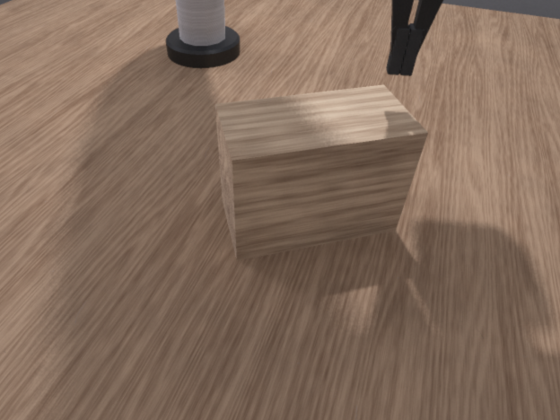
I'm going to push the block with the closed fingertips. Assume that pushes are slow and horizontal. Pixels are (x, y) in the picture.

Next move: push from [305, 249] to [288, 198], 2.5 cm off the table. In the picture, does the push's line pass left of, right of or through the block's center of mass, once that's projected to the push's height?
Left of it

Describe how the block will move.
It slides, and turns clockwise by about 25° (seen from above).
